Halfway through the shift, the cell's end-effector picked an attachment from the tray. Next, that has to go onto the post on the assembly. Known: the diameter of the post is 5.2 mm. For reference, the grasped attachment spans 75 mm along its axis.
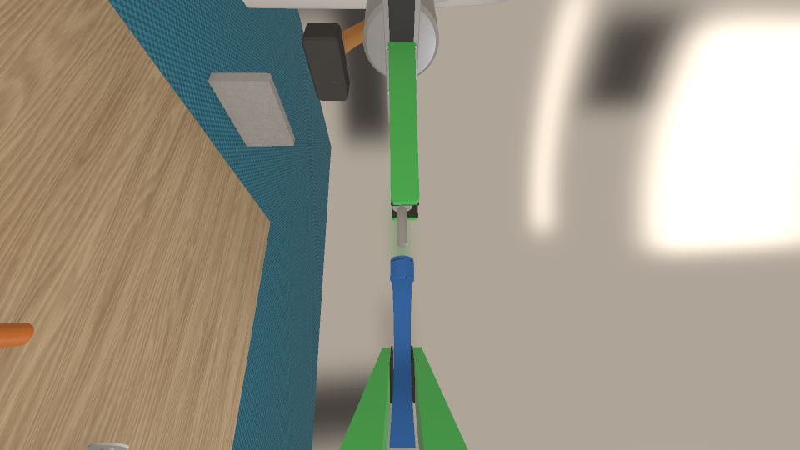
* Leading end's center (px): [402, 260]
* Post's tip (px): [402, 246]
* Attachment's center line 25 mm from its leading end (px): [402, 310]
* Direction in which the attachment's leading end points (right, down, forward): [0.00, -0.86, 0.50]
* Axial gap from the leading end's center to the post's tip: 5 mm
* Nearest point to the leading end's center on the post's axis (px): [402, 255]
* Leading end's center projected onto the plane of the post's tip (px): [402, 250]

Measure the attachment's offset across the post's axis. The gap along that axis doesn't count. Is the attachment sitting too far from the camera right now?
Yes

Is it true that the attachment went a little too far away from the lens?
Yes

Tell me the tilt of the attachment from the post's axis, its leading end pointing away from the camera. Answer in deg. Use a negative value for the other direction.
0
